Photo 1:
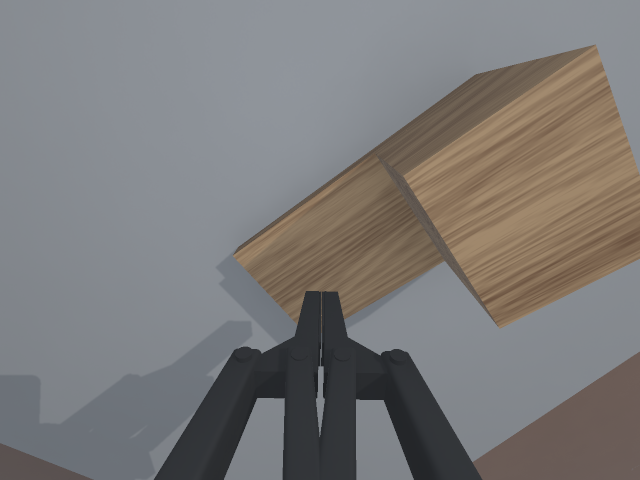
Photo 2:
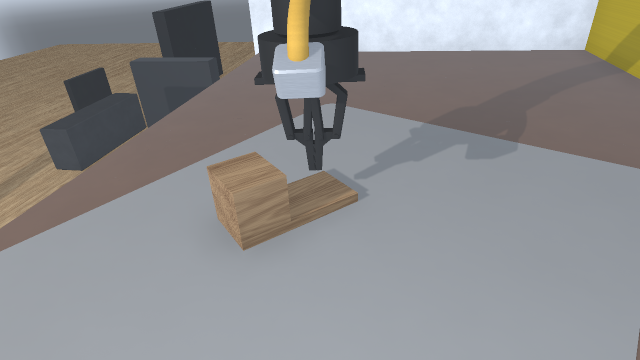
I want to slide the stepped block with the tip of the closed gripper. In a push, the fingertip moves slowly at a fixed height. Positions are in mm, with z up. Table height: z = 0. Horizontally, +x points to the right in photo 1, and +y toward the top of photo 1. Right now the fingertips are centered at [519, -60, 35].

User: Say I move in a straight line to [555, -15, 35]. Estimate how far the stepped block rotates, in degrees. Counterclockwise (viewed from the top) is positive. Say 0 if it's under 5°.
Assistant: -11

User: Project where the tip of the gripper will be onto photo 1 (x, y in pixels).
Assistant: [431, 187]
